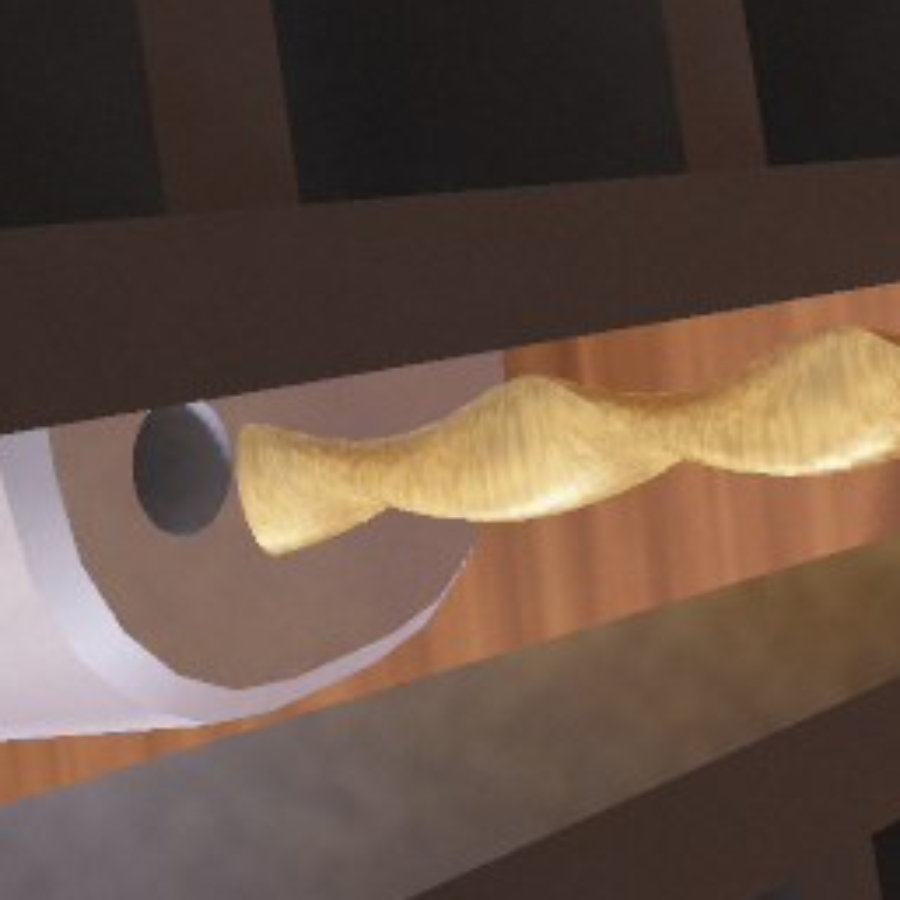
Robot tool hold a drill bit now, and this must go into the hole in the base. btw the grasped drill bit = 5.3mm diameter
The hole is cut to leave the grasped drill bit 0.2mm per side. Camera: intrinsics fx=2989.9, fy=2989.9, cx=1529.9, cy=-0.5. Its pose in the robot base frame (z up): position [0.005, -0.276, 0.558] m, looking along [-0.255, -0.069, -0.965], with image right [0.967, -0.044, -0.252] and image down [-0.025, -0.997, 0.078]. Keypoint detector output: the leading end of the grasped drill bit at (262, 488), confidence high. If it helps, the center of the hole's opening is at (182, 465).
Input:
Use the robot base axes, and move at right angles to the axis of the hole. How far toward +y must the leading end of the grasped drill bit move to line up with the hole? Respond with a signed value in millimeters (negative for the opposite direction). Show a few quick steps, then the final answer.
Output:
Move toward the bottom of the picture ≈ -1.2 mm, along [0.10, -0.98, 0.16]
Move away from the viewer ≈ 2.1 mm, along [0.02, -0.16, -0.99]
y: -1.2 × -0.98 + 2.1 × -0.16 = 0.8 mm
=> 0.8
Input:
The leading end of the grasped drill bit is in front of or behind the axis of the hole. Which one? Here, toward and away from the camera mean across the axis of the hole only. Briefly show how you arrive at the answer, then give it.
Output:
Leading end at (262, 488), hole at (182, 465)
Gap along the axis ≈ 5.3 mm
Pushed straight in, it lands at (146, 500)
Its miss has a component of 37.7 px toward the viewer
Scale that way ≈ 18.05 px/mm
Offset = 37.7 / 18.05 = 2.1 mm
=> in front
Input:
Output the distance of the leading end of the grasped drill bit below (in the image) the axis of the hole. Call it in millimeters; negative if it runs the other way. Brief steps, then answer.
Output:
Leading end at (262, 488), hole at (182, 465)
Gap along the axis ≈ 5.3 mm
Pushed straight in, it lands at (146, 500)
Its miss has a component of 31.1 px toward the bottom of the picture
Scale that way ≈ 25.52 px/mm
Offset = 31.1 / 25.52 = 1.2 mm
=> 1.2
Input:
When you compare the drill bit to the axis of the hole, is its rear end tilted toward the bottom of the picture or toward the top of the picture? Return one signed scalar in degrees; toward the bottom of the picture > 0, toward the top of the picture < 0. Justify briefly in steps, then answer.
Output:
Leading end at (262, 488)
20 mm back along its center line: (697, 420)
If it were straight, that would be at (720, 444)
The difference has a component of 26.2 px toward the top of the picture
At about 27.42 px/mm, that's 26.2 / 27.42 = 1.0 mm
Its rear end leans asin(1.0 / 20) = 3° that way, so its leading end points toward the bottom of the picture
=> -3
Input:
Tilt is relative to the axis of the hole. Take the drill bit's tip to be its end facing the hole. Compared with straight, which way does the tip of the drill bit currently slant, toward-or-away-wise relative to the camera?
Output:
Away from the camera
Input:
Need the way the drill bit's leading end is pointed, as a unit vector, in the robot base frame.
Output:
[-0.99, -0.16, -0.06]
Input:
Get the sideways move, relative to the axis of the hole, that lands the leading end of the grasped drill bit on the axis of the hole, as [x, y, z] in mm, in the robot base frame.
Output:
[-0.1, 0.9, -2.3]
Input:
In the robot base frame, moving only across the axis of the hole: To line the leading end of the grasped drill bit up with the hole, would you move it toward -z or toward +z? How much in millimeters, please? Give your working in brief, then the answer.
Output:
Move toward the bottom of the picture ≈ -1.2 mm, along [0.10, -0.98, 0.16]
Move away from the viewer ≈ 2.1 mm, along [0.02, -0.16, -0.99]
z: -1.2 × 0.16 + 2.1 × -0.99 = -2.3 mm
=> -z, 2.3 mm
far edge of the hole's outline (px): (231, 460)
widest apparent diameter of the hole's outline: 142 px
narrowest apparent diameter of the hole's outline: 99 px
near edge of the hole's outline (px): (132, 469)
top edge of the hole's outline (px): (179, 394)
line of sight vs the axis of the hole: 50°
